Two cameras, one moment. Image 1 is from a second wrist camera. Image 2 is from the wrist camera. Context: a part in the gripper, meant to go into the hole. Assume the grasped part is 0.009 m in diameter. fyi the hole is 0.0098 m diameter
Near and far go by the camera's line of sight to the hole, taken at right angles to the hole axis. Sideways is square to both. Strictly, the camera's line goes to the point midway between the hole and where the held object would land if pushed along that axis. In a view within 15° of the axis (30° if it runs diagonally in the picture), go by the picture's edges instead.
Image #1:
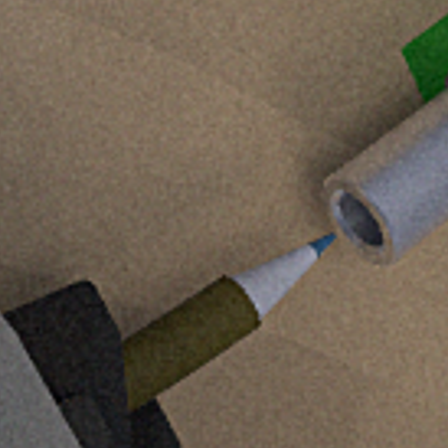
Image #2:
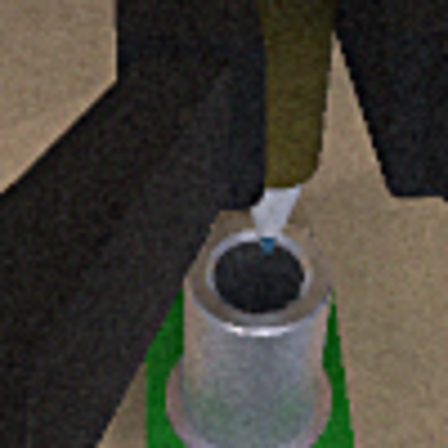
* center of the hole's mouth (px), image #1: (357, 223)
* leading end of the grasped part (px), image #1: (334, 235)
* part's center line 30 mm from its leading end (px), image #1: (160, 355)
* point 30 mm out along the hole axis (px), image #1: (187, 342)
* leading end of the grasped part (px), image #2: (266, 250)
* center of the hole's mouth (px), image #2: (258, 271)
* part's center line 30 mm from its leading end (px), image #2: (281, 66)
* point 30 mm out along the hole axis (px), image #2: (272, 95)
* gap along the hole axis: 4.1 mm
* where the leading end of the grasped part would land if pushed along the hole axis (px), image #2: (265, 271)
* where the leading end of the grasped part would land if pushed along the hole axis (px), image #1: (355, 219)
